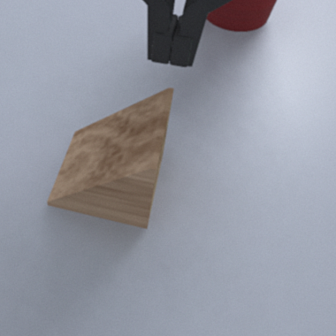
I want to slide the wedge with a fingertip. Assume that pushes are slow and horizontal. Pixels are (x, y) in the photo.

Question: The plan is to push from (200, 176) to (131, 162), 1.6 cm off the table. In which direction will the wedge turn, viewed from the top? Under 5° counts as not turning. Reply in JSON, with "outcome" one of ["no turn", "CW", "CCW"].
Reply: {"outcome": "no turn"}
